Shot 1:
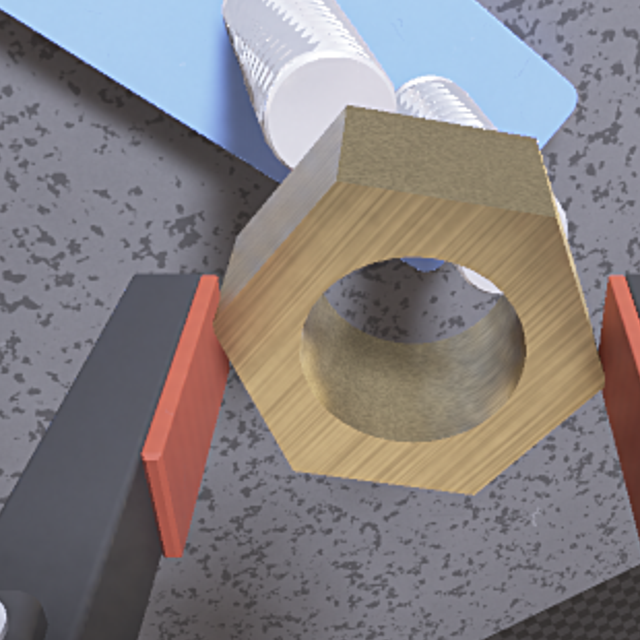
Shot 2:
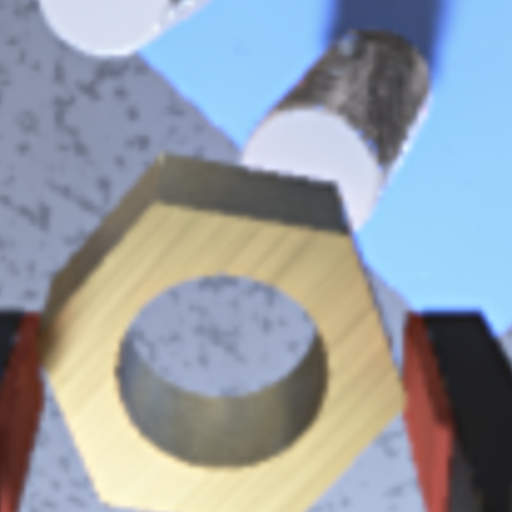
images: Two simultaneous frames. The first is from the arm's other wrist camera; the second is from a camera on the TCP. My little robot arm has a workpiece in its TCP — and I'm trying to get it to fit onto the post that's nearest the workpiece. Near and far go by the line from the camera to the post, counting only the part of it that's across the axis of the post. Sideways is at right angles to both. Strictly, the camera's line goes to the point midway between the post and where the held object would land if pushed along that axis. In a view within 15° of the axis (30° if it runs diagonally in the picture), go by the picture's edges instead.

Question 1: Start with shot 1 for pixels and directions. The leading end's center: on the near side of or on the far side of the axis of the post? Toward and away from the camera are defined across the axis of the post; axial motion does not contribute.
near side

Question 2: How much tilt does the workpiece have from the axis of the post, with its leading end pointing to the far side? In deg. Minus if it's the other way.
7

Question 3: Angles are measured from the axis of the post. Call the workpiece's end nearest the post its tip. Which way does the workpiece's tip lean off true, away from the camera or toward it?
Away

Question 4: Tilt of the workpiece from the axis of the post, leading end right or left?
right

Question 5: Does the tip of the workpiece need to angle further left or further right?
Further left
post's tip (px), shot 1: (332, 120)
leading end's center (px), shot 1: (412, 262)
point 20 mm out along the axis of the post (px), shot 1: (363, 180)
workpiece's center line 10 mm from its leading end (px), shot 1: (412, 314)
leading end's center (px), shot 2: (222, 308)
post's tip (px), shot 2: (307, 177)
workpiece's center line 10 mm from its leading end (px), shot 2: (222, 346)
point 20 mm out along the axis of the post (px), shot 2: (273, 224)
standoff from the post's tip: 43.8 mm
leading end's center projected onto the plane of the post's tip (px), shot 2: (307, 188)
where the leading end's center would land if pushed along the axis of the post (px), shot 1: (332, 109)
